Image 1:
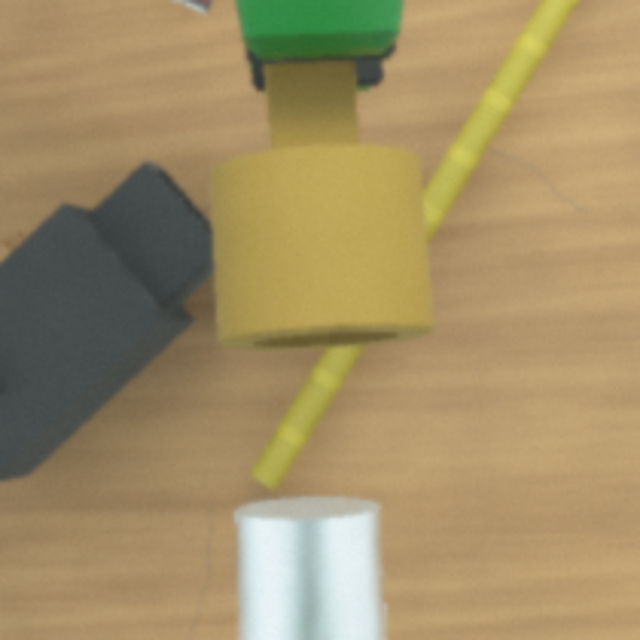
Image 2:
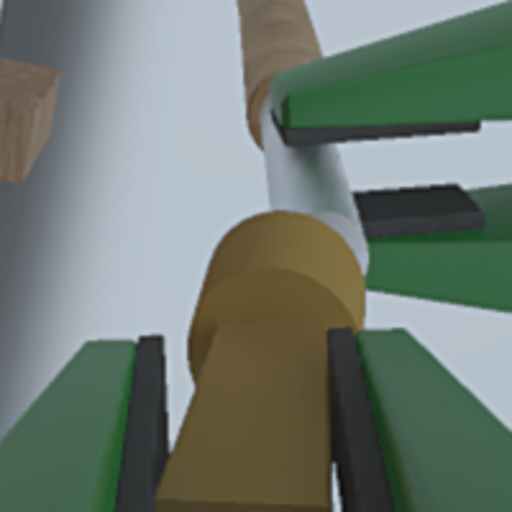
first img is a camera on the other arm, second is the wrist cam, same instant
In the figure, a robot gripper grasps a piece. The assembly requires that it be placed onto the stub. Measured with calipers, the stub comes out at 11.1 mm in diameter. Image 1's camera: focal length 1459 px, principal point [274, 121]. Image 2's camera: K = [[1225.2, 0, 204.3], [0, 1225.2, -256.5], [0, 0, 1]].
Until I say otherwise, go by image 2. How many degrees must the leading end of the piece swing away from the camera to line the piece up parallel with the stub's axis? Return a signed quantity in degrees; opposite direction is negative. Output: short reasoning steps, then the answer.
Leading end at [285, 288]
30 mm back along its center line: [259, 453]
If it were straight, that would be at [304, 444]
The difference has a component of 2.8 px away from the camera
At about 11.79 px/mm, that's 2.8 / 11.79 = 0.2 mm
Its tail end leans asin(0.2 / 30) = 0° that way
Answer: 0
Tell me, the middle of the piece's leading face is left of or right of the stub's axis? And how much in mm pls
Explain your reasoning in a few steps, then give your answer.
Leading end at [285, 288], stub at [321, 257]
Gap along the axis ≈ 12.4 mm
Pushed straight on, it lands at [279, 241]
Its miss has a component of 39.2 px left
Scale that way ≈ 8.37 px/mm
Offset = 39.2 / 8.37 = 4.7 mm
Answer: Left, 4.7 mm
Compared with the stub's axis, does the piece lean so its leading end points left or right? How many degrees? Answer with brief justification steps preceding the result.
Leading end at [285, 288]
30 mm back along its center line: [259, 453]
If it were straight, that would be at [304, 444]
The difference has a component of 45.8 px left
At about 11.77 px/mm, that's 45.8 / 11.77 = 3.9 mm
Its tail end leans asin(3.9 / 30) = 7° that way, so its leading end points right
Answer: Right, 7 degrees
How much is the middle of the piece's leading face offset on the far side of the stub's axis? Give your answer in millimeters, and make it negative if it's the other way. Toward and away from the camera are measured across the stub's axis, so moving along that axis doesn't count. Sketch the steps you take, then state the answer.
Image 2: leading end at [285, 288], stub at [321, 257]
Image 1: leading end at [326, 339], stub at [307, 508]
Let g be the gap along the axis, d the offset away from image 2's camera, and s the offset to the right in image 2
s ≈ -4.7 mm
In image 2 it looks 2.3 mm out along the axis: 0.39 g + 0.92 d + 0.03 s = 2.3
In image 1 it looks 13.1 mm out along the axis: 0.99 g - 0.02 d - 0.15 s = 13.1
Solving: g = 12.5 mm, d = -2.6 mm
Answer: -2.6
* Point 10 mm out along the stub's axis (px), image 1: [302, 375]
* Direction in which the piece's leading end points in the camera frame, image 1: [0.06, 0.97, -0.23]
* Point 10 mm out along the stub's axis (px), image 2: [329, 294]
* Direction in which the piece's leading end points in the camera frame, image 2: [0.14, -0.03, 0.99]
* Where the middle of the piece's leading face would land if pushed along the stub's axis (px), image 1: [332, 497]
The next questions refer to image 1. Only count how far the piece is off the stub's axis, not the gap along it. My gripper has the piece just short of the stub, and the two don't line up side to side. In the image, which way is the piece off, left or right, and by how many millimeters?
Right, 2.0 mm
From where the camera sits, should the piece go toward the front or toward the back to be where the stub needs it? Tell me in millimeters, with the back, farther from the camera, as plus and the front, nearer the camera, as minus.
-5.0 mm
